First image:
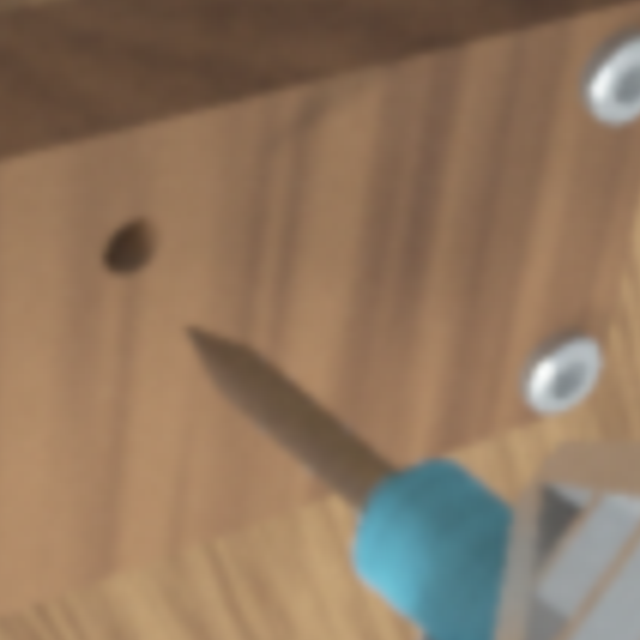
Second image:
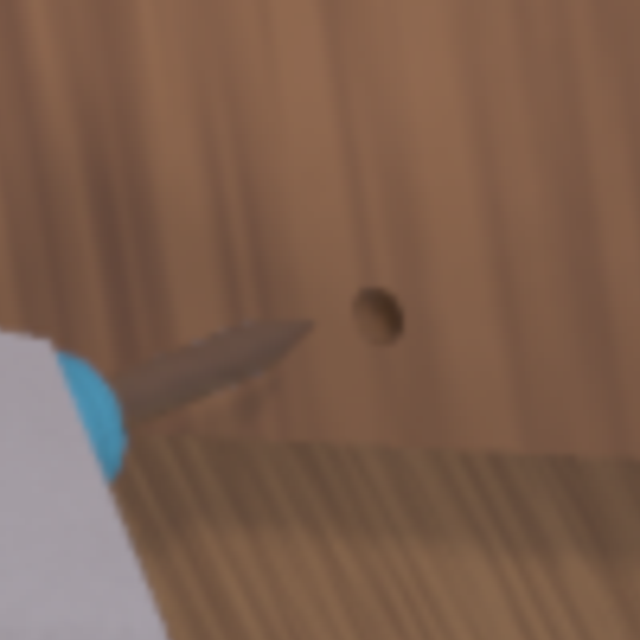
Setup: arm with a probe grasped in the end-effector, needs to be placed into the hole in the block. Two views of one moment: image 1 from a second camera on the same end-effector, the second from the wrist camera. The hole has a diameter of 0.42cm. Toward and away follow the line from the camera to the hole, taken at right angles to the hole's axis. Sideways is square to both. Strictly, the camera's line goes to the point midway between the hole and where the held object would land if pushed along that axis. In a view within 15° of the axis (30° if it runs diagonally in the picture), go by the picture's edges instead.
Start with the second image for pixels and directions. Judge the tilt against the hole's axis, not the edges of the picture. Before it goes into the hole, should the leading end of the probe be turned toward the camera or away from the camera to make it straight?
away
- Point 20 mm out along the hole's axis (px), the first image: (310, 423)
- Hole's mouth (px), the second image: (377, 316)
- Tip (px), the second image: (312, 323)
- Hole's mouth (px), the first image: (132, 247)
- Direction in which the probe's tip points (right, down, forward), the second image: [0.75, -0.25, 0.61]
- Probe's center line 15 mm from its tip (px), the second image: (154, 388)
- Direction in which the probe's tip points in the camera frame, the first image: [-0.66, -0.52, 0.54]
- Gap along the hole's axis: 7.5 mm

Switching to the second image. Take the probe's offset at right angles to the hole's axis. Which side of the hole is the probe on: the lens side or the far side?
the lens side

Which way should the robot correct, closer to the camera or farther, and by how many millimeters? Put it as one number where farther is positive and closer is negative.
+0.8 mm
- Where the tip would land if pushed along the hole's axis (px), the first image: (124, 265)
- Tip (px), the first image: (187, 328)
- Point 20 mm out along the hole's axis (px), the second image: (185, 390)
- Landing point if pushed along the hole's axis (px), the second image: (380, 298)
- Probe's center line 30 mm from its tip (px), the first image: (499, 596)

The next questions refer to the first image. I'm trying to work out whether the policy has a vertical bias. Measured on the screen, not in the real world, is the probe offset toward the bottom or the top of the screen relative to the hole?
Bottom

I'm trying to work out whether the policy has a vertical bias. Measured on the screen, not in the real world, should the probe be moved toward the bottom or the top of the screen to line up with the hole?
Top
